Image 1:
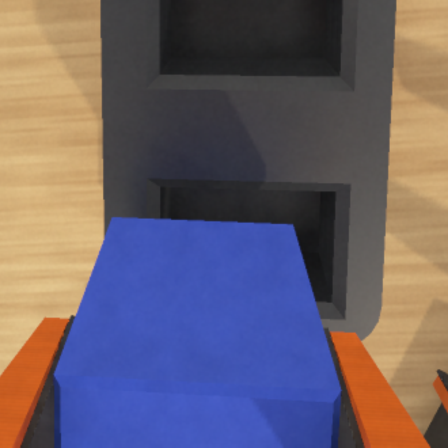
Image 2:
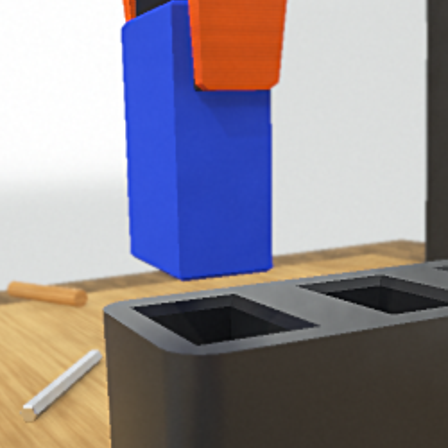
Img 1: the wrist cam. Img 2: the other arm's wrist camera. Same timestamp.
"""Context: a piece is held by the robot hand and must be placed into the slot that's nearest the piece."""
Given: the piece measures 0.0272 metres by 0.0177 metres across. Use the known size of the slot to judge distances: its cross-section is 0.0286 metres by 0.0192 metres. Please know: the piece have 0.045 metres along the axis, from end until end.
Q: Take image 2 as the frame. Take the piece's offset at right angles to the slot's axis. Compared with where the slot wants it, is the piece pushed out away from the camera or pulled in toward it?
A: Pushed out
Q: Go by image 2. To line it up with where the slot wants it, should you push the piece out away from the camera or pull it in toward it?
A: Pull in
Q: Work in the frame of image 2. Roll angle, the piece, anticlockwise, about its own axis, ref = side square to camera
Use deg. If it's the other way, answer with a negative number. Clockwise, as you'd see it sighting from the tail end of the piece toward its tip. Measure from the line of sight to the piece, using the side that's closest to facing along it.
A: 23
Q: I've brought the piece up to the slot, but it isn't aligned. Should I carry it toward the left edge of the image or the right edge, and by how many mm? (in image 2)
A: The right edge, 3.6 mm
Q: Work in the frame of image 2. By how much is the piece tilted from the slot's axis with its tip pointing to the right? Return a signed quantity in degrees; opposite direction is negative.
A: -1
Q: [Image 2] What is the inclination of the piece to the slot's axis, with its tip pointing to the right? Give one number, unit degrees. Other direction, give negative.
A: -1
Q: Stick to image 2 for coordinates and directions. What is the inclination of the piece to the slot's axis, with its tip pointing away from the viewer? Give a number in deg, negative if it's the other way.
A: 2
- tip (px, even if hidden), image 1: (200, 274)
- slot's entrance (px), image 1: (246, 249)
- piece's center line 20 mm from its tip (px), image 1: (197, 339)
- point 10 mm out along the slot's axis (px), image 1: (247, 274)
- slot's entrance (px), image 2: (218, 316)
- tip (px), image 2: (197, 264)
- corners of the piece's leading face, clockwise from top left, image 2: (135, 258), (208, 250), (266, 272), (182, 281)
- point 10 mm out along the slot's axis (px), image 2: (216, 262)
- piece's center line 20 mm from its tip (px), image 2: (194, 158)
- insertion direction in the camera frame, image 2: [0.04, 0.98, 0.17]
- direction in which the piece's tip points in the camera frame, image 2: [0.03, 0.98, 0.20]
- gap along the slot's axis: 8.7 mm
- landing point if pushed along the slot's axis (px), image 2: (198, 309)
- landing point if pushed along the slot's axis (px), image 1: (202, 252)
